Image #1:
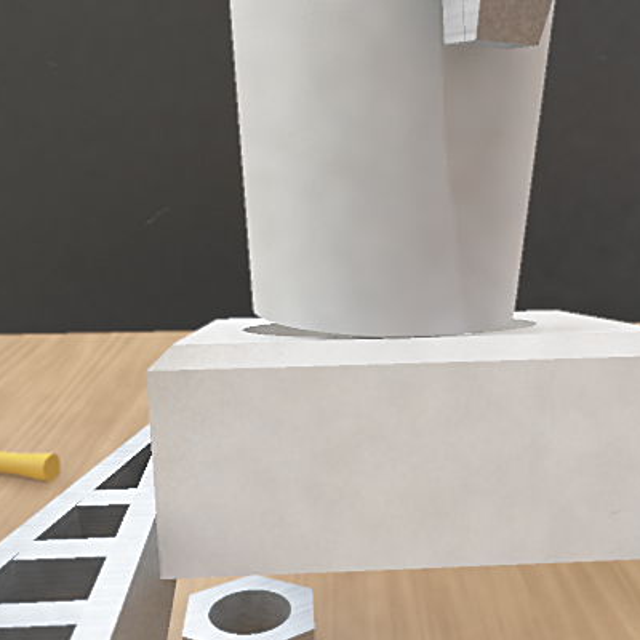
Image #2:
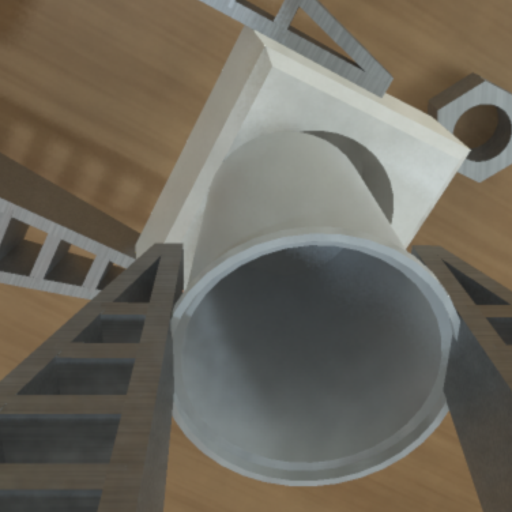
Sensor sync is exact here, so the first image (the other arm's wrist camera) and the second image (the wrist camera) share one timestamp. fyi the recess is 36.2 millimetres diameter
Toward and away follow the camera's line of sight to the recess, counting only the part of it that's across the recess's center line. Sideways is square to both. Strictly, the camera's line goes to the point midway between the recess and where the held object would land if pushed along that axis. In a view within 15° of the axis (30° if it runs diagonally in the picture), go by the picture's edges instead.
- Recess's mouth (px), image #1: (389,325)
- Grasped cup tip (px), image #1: (383,309)
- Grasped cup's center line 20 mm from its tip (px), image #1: (388,129)
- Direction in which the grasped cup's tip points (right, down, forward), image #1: [-0.02, 0.95, 0.30]
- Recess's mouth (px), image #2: (305,218)
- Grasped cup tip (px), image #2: (285,207)
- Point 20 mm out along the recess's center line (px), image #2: (331,267)
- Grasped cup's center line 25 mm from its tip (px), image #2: (295,267)
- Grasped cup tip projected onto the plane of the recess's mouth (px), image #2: (283,202)
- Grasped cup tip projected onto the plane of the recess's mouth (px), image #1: (383,328)
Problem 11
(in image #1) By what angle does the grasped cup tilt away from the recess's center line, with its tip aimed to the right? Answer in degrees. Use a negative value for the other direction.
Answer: -3
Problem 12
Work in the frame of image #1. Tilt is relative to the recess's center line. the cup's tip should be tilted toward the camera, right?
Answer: yes
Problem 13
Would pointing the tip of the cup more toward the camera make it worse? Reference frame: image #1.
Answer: No
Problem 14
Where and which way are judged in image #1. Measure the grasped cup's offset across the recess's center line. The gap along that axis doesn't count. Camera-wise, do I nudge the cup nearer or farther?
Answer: farther
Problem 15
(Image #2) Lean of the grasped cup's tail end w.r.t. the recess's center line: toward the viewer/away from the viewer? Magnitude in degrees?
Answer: 5° toward
